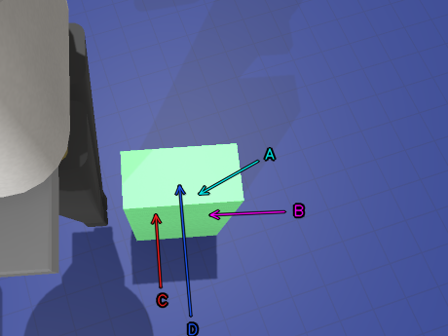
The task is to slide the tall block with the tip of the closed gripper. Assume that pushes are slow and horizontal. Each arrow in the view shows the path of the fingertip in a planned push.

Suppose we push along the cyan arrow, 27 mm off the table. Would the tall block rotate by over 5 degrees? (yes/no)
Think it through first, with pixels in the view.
The push goes from (258, 161) to (199, 193).
In the view, it goes mostly left.
The center of mass is at (177, 201). Projected to the push's height, it's at (176, 206).
The push's line passes through the center of mass.
Pushing left, through the center of mass, slides it with almost no turn.
Answer: no
